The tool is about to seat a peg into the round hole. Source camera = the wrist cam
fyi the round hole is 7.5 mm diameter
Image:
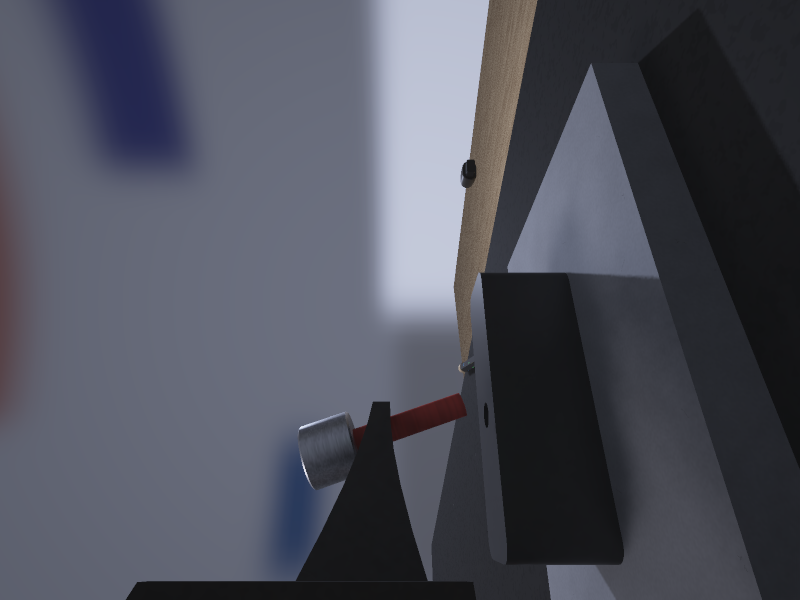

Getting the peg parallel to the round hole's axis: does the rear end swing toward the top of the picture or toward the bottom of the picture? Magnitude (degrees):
up, 19°
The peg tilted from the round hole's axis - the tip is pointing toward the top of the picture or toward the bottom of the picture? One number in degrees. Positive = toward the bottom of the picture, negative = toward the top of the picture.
-19
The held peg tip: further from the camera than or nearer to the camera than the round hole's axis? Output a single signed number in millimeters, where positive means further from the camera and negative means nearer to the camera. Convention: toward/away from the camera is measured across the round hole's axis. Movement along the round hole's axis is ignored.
-2.0
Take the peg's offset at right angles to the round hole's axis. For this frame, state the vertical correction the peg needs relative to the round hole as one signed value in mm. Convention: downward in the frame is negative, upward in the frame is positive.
-3.2 mm
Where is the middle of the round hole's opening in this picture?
(486,415)
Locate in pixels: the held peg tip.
(462,404)
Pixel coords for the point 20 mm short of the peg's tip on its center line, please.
(399,426)
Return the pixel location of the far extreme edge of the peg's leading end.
(460,404)
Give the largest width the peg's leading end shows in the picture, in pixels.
24 px
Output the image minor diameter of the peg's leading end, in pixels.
4 px
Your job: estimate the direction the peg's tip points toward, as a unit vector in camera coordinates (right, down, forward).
[0.95, -0.30, 0.11]
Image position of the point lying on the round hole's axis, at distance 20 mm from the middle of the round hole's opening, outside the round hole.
(420,415)
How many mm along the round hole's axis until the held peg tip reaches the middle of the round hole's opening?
7.4 mm
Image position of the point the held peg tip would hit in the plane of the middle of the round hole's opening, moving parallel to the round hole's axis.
(486,404)
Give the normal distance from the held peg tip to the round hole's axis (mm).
3.7 mm
